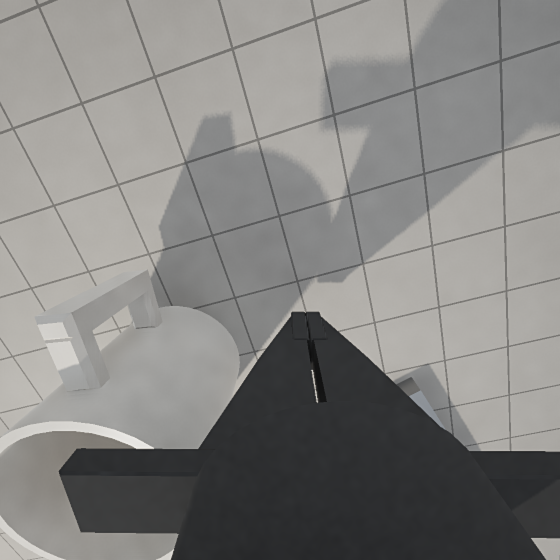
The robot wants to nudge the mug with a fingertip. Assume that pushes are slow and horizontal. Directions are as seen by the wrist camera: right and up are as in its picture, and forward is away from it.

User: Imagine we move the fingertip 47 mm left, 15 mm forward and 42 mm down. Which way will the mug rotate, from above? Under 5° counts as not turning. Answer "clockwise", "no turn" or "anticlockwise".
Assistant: clockwise
